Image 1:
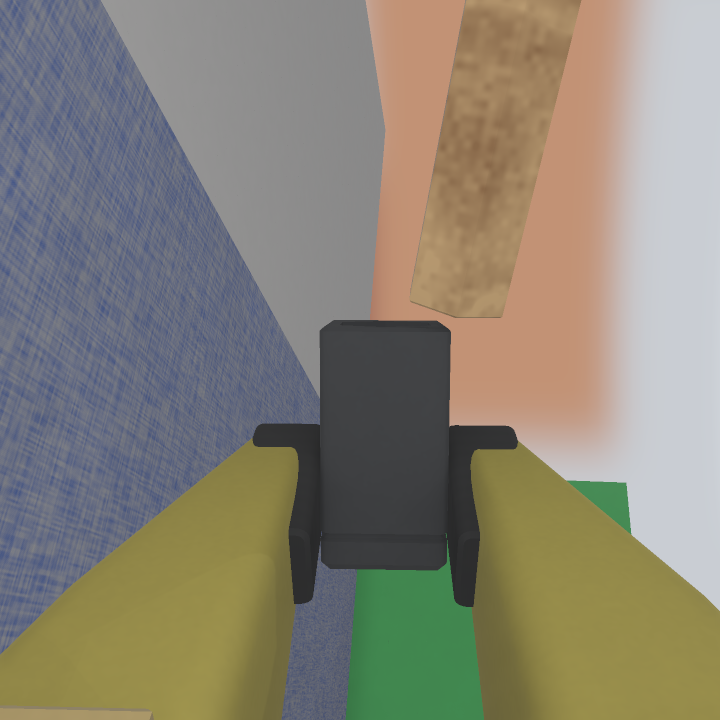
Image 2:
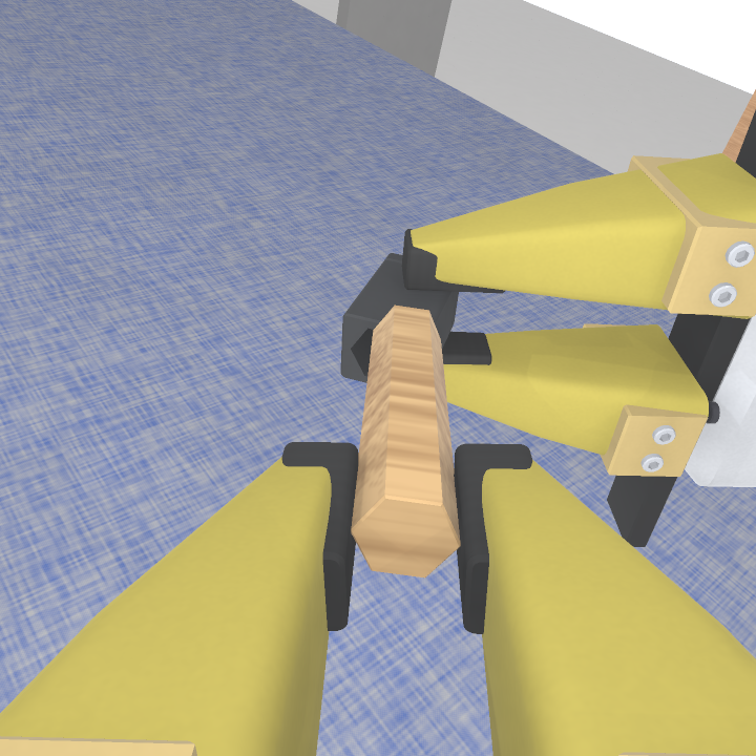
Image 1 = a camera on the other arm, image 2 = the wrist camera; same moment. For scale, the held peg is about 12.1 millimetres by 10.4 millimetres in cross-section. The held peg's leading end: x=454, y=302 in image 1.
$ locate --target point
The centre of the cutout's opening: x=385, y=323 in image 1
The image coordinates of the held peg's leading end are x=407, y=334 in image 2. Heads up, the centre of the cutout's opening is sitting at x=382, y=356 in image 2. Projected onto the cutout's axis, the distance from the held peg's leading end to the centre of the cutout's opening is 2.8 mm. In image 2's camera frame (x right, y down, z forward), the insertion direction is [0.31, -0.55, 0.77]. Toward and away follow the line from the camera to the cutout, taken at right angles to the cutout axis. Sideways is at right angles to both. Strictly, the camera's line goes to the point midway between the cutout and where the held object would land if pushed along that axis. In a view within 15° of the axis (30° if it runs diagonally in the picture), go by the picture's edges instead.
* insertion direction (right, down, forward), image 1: [0.00, 0.99, 0.11]
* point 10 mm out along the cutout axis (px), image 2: x=364, y=386
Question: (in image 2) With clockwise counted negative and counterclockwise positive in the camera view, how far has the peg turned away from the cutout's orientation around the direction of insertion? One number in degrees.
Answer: -2.6°
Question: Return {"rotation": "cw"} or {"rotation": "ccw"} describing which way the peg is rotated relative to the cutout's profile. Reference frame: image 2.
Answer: {"rotation": "cw"}
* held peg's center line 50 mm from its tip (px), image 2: x=405, y=516
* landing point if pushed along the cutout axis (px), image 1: x=453, y=326
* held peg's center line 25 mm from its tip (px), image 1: x=505, y=68
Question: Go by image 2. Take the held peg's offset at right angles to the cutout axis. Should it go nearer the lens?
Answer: No
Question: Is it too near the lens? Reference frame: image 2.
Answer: Yes
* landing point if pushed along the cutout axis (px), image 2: x=411, y=326
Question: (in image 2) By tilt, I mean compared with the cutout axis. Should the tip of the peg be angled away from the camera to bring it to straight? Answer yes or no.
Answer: no
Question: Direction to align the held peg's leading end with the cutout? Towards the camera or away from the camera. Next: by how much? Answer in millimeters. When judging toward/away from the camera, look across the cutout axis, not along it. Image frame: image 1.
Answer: away, 5 mm
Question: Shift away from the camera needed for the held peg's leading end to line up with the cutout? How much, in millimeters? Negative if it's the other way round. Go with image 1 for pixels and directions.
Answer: 5
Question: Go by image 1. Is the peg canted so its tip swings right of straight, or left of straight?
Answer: Left
